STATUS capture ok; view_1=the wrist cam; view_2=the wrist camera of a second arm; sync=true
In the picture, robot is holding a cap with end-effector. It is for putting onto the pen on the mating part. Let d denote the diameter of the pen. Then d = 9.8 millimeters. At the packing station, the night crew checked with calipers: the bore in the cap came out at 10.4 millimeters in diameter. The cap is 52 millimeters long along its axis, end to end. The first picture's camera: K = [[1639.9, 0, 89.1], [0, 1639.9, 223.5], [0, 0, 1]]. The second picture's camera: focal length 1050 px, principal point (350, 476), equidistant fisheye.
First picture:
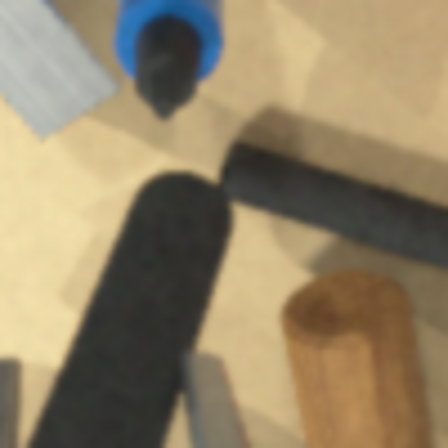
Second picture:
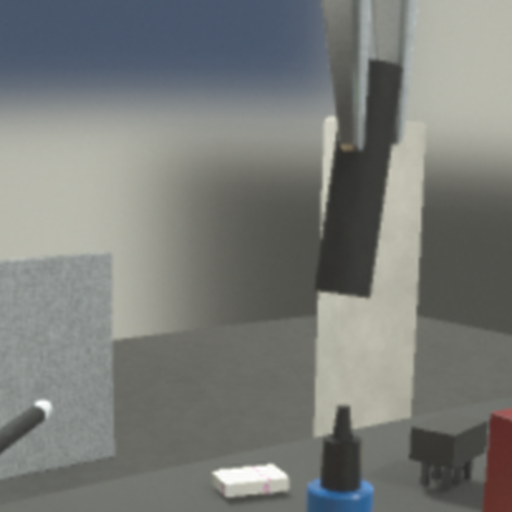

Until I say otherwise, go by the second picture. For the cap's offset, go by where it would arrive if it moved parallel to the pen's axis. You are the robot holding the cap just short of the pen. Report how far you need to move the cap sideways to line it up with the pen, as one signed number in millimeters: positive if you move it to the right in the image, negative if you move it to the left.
+1.3 mm
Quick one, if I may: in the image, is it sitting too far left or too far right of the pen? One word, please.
left
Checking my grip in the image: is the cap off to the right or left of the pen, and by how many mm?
Left, 1.3 mm
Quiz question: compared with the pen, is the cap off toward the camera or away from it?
Toward it
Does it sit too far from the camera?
No.
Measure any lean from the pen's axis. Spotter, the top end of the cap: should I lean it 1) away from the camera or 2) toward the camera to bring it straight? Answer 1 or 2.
2
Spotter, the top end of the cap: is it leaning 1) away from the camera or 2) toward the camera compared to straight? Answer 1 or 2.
1
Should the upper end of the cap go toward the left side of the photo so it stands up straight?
Yes
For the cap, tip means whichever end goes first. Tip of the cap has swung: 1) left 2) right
1
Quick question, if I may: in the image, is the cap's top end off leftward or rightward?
It is off 6° rightward.
